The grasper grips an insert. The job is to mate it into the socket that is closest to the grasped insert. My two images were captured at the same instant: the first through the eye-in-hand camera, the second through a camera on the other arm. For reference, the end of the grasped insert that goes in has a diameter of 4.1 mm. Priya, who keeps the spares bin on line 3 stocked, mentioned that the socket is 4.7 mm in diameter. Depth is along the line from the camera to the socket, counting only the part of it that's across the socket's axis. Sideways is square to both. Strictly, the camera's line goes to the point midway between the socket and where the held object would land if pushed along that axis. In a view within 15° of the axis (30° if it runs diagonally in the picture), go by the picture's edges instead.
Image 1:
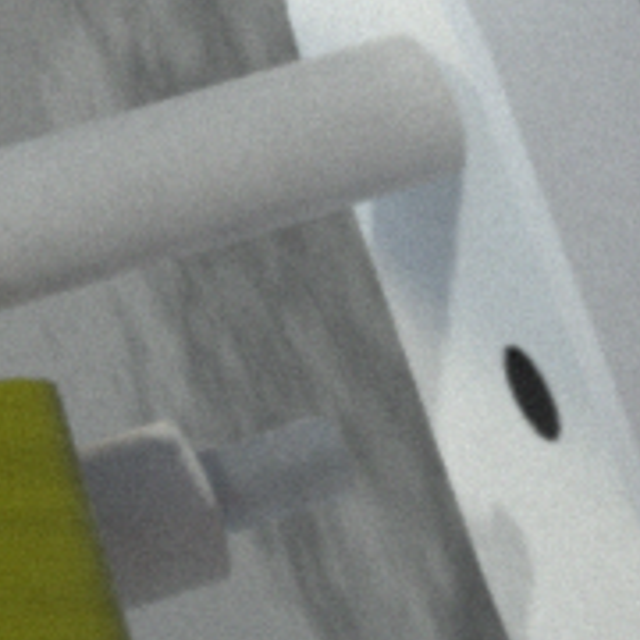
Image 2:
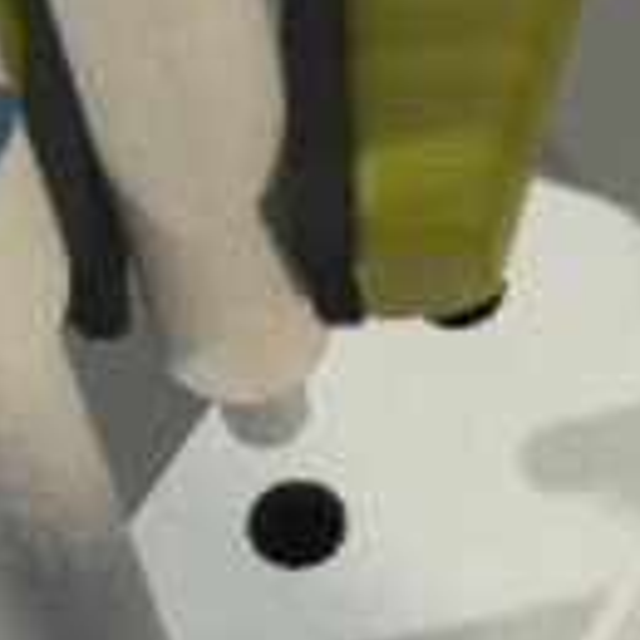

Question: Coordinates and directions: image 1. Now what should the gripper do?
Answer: It's lined up and straight, so push it straight in.
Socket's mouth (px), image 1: (531, 393)
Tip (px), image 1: (336, 455)
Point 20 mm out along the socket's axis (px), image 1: (176, 503)
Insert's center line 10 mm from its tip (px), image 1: (156, 510)
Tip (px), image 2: (266, 412)
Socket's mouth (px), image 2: (297, 524)
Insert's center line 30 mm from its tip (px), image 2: (166, 29)
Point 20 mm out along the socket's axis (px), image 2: (243, 315)
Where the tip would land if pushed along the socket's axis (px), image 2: (295, 522)
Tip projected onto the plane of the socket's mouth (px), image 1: (532, 394)
